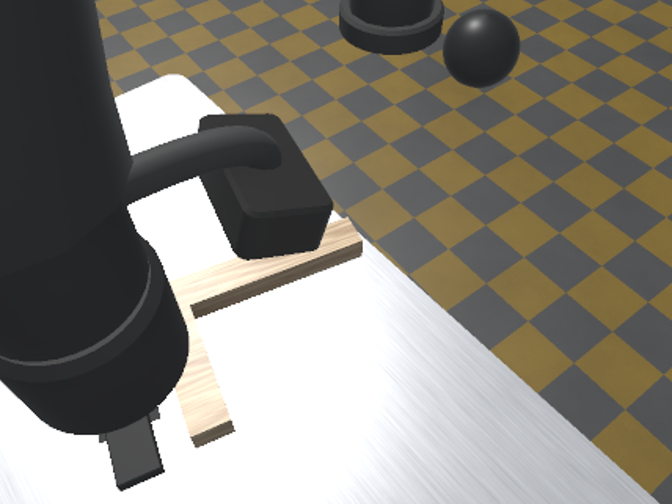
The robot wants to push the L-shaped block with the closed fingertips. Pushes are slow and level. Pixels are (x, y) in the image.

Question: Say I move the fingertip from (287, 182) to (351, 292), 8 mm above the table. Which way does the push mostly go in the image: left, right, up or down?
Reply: down

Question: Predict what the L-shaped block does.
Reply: It slides, and turns clockwise by about 35° (seen from above).
